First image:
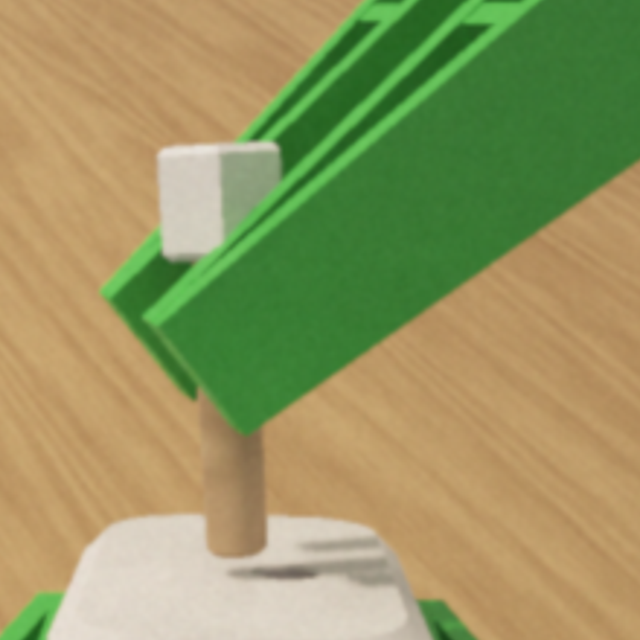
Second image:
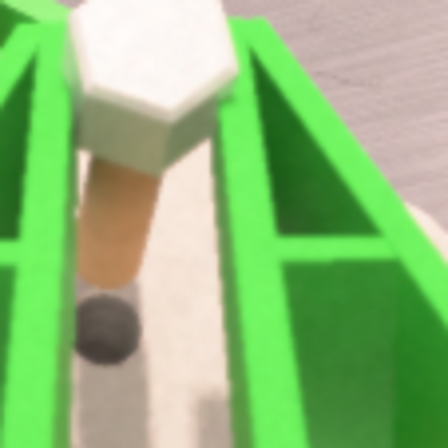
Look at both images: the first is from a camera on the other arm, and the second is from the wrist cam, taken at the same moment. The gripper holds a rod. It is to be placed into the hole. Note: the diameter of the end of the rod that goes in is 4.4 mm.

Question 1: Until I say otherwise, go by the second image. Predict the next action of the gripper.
Tilt the rod's tail end 4° nearer to the camera, pivoting on its tip. Shift the rod 0.8 mm to the right and 3.8 mm nearer to the camera. Then push it straight in.
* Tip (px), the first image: (237, 552)
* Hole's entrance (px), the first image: (287, 571)
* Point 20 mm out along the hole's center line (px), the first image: (294, 292)
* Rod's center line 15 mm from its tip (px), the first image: (227, 342)
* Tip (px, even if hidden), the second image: (106, 259)
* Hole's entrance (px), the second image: (105, 328)
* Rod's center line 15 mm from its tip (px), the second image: (129, 152)
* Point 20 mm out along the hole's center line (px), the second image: (131, 210)
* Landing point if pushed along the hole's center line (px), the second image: (104, 268)
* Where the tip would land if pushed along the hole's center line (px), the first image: (236, 575)
